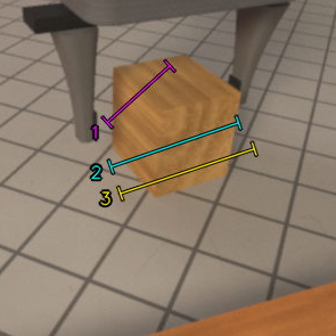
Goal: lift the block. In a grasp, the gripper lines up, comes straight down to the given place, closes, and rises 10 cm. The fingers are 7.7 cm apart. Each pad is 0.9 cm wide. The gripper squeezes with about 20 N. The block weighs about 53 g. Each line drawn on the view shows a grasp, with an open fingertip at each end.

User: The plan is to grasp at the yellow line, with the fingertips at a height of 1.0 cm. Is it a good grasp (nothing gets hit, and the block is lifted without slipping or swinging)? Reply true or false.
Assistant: true
